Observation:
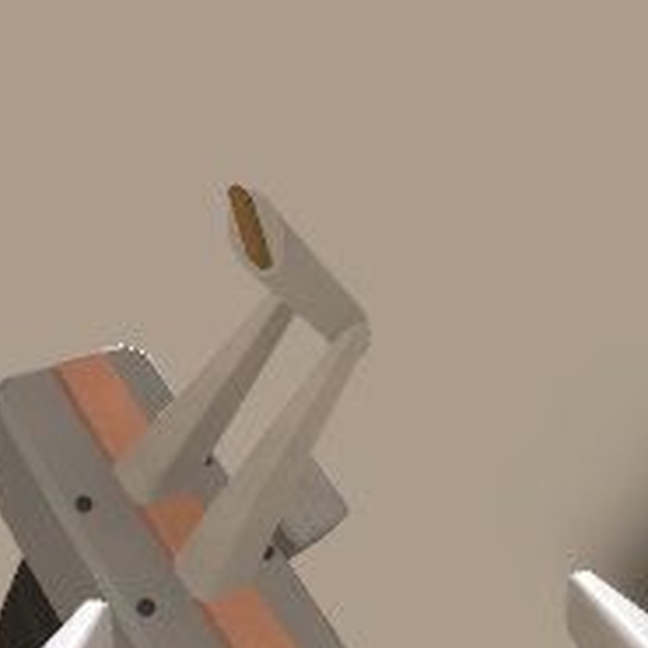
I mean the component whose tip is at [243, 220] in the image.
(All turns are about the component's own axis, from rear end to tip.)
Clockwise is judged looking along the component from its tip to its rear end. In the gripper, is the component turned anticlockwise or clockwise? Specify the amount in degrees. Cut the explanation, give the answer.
Clockwise, 19°
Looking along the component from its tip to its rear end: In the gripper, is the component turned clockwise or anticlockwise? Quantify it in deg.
Clockwise, 19°
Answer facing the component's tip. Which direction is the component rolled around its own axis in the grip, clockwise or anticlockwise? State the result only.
Clockwise
